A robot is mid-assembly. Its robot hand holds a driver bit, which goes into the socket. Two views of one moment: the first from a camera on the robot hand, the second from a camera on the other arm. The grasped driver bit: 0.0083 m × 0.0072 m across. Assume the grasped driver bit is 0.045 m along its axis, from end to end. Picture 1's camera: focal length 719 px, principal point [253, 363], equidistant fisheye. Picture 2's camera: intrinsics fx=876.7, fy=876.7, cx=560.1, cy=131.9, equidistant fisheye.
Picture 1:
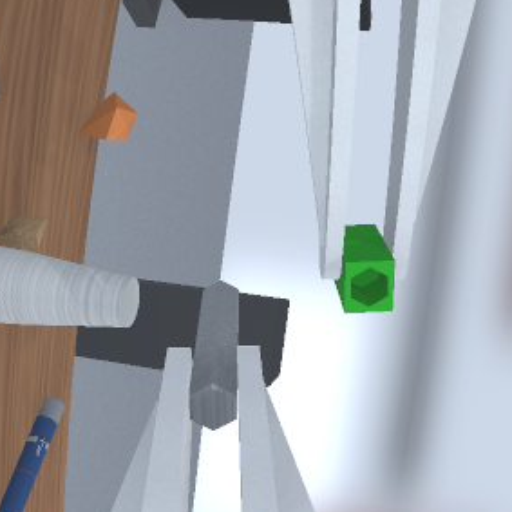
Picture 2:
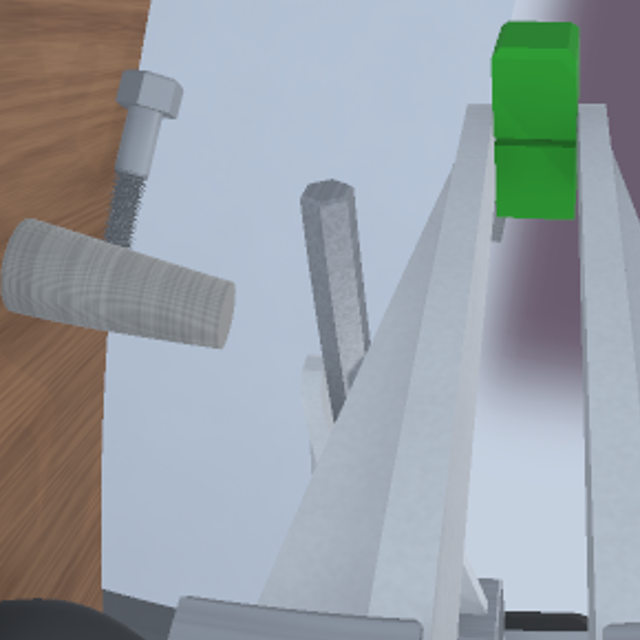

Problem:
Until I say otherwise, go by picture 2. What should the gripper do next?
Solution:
Tilt the driver bit's tail end 3 degrees further from the camera, pivoting on its tip. Turn it 2 degrees anticlockwise, as seen from its tail end. Move the driver bit 30.1 mm to the right and 7.3 mm nearer to the camera. Then push it straight in.
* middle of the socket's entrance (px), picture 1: [369, 287]
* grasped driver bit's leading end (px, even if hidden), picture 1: [221, 297]
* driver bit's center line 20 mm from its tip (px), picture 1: [218, 338]
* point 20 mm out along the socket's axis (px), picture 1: [388, 331]
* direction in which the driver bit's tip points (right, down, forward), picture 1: [-0.01, -0.45, 0.89]
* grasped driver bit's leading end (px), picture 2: [326, 190]
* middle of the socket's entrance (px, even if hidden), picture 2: [538, 196]
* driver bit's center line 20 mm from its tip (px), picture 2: [340, 303]
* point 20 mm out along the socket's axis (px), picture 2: [539, 308]
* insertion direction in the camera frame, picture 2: [0.00, -0.89, -0.46]
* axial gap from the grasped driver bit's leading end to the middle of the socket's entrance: 0.6 mm
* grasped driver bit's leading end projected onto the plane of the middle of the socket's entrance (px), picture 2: [326, 186]
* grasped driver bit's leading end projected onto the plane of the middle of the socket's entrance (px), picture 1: [221, 296]
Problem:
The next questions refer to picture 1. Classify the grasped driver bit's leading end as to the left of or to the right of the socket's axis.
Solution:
left
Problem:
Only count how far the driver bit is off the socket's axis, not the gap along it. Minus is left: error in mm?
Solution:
-30.6 mm
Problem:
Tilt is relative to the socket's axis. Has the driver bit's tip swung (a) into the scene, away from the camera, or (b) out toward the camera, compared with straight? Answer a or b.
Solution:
a
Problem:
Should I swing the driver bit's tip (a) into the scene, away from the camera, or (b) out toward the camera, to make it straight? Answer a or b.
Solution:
b
